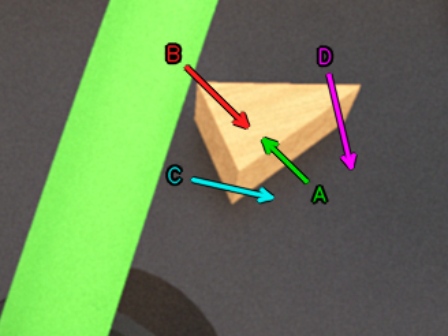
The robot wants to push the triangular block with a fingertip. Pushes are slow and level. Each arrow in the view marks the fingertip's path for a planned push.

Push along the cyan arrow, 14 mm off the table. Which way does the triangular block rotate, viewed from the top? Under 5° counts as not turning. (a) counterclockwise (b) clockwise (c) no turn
a
